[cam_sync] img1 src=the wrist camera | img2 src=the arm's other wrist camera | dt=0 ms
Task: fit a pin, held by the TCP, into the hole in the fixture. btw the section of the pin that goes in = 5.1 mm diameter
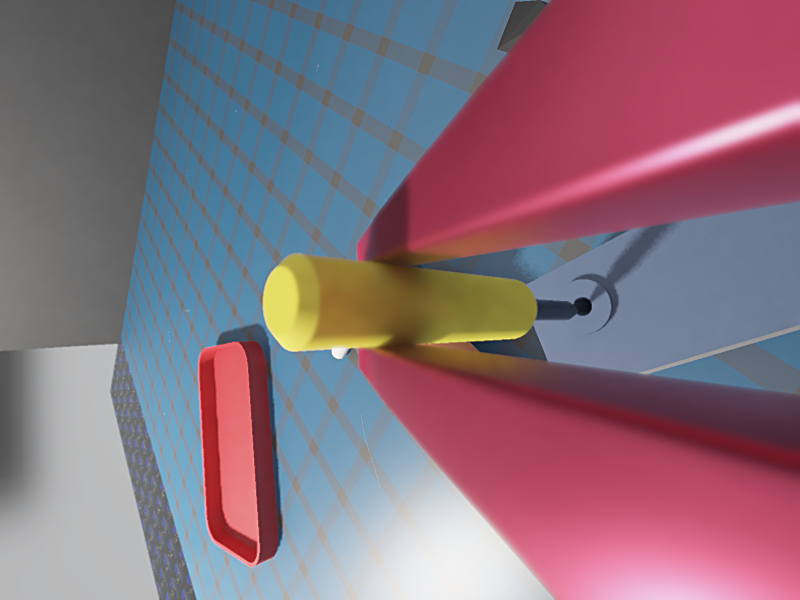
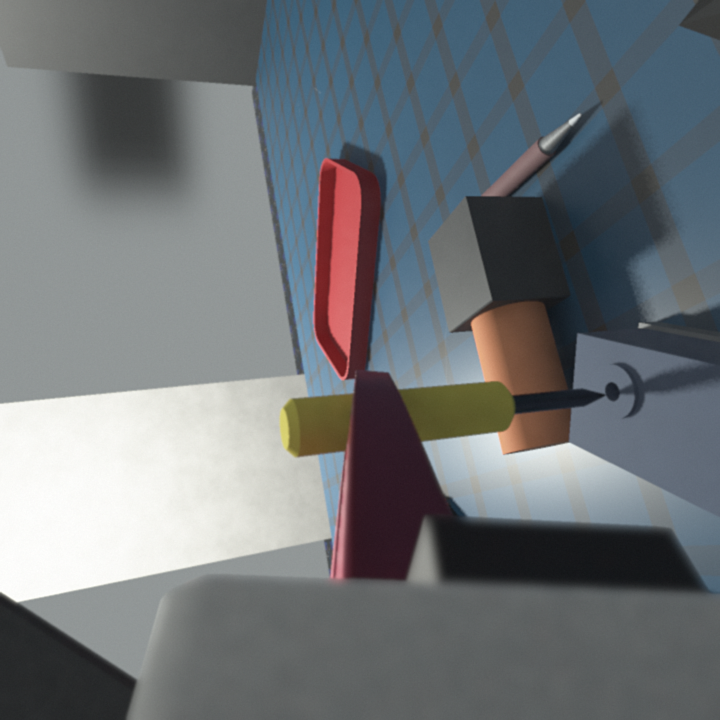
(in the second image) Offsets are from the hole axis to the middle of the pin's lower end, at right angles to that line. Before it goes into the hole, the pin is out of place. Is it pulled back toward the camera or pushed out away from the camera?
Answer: Pushed out
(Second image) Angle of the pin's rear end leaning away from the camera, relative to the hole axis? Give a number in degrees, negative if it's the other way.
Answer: -1
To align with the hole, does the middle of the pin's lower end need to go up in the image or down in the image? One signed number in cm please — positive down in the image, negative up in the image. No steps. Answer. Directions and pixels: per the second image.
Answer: -0.1
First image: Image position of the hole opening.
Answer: [582, 306]
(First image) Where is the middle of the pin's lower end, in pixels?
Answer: [578, 311]
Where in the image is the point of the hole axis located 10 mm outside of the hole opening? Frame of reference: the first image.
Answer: [566, 306]
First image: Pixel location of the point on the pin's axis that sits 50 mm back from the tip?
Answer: [469, 307]
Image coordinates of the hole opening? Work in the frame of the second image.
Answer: [612, 391]
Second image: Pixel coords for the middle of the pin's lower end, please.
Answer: [604, 395]
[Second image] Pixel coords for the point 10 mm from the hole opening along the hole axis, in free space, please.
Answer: [583, 395]
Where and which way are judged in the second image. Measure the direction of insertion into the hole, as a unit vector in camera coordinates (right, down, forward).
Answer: [0.94, -0.09, 0.33]
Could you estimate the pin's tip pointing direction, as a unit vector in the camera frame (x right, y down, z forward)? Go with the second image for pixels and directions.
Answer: [0.94, -0.06, 0.34]
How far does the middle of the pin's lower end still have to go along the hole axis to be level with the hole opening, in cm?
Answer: 0.2 cm
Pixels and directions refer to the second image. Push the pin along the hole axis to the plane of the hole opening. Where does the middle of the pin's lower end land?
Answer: [609, 394]
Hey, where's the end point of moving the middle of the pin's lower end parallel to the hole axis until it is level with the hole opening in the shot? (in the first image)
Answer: [581, 310]
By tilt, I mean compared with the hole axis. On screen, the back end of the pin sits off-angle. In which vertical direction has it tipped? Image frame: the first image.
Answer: Up
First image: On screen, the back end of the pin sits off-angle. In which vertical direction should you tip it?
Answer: Down
